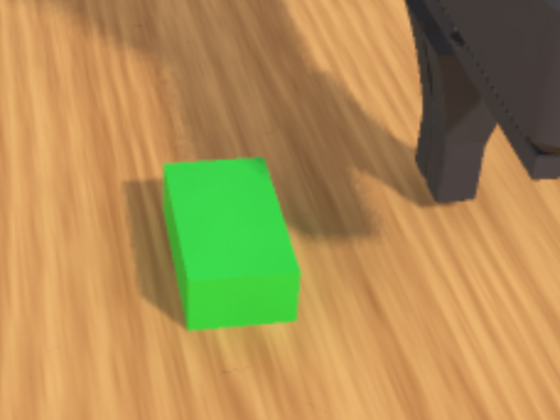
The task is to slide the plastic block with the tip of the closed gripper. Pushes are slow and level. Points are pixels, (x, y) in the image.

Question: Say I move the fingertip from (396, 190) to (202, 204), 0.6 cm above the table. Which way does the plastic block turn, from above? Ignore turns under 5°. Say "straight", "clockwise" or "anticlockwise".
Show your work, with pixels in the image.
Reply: In the image, it goes mostly left.
The center of mass is at (227, 239). Projected to the push's height, it's at (227, 245).
The push's line passes above the center of mass.
Pushing left, above the center of mass, turns it counterclockwise.
Answer: anticlockwise
